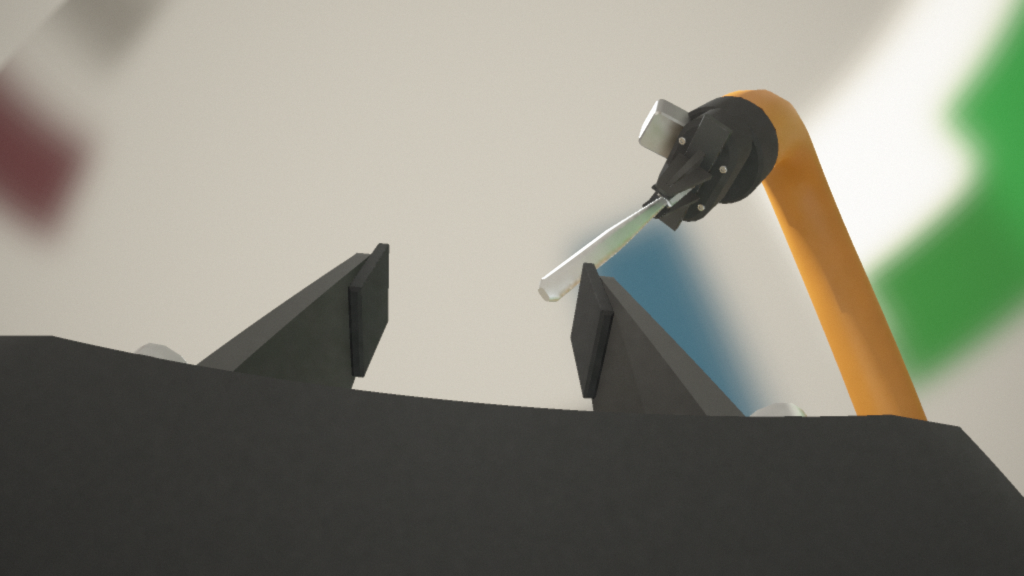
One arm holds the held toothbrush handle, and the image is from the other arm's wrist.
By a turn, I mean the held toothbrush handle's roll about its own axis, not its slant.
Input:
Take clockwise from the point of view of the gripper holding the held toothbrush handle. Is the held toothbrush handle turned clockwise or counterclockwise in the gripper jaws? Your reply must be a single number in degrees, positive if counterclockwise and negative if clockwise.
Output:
23
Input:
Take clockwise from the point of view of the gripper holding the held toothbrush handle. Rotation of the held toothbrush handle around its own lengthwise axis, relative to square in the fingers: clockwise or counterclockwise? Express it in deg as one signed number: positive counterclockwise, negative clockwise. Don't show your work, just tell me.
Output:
23
